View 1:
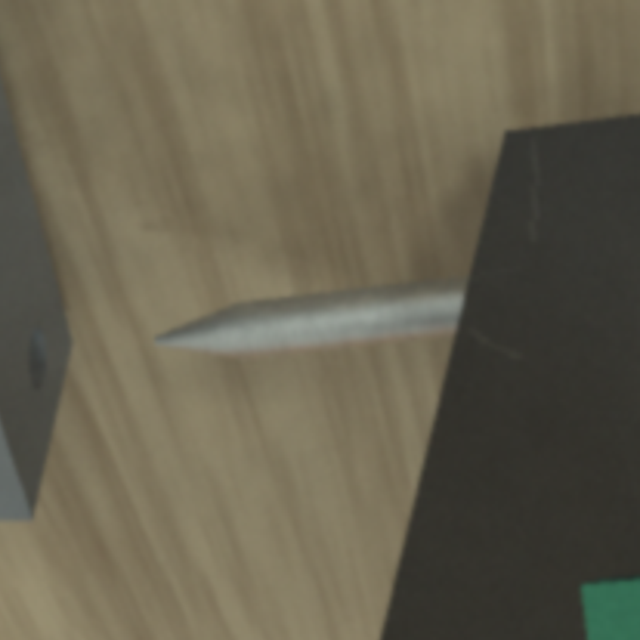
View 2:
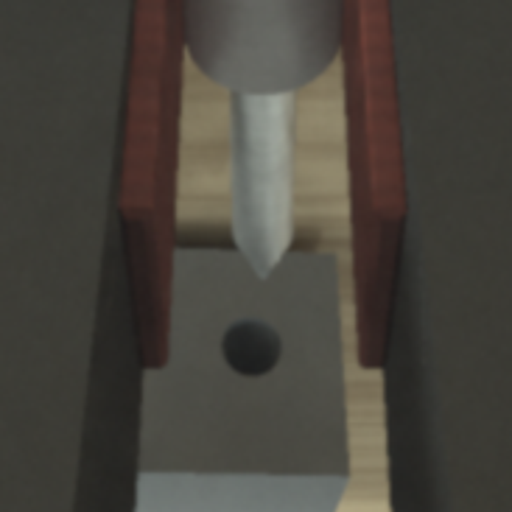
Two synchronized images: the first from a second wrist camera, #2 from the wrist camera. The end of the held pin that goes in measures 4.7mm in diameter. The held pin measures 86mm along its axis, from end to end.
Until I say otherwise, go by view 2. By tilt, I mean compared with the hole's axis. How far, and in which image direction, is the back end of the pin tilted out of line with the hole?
6° to the left
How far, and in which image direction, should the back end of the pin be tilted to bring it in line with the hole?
6° to the right
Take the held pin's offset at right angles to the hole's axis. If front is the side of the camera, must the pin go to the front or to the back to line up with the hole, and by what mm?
To the front, 1.6 mm.
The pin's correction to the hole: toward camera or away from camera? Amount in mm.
Toward camera, 1.6 mm.
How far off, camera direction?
1.6 mm too far from the camera.
